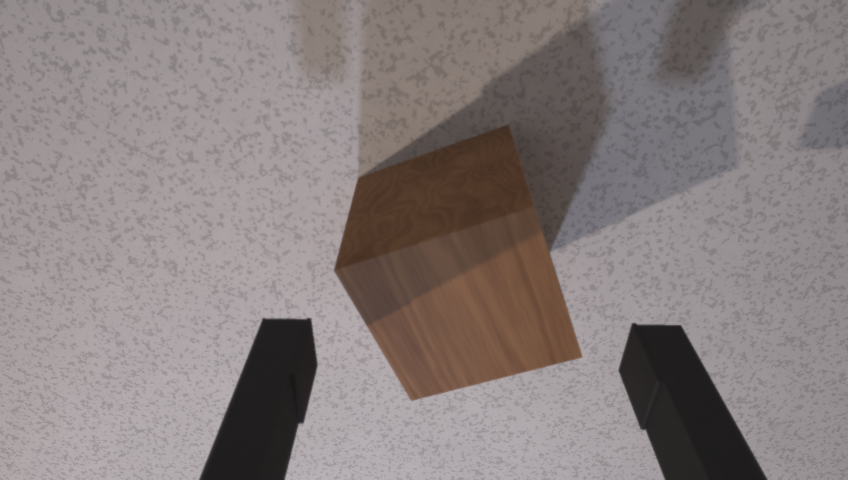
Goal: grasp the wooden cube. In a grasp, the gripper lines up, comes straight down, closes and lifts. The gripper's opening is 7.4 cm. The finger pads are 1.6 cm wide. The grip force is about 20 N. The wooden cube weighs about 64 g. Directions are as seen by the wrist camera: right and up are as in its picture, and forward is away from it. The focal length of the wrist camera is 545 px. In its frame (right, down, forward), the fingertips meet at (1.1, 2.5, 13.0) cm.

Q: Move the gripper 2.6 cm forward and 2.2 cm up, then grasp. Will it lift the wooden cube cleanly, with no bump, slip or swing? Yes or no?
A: Yes
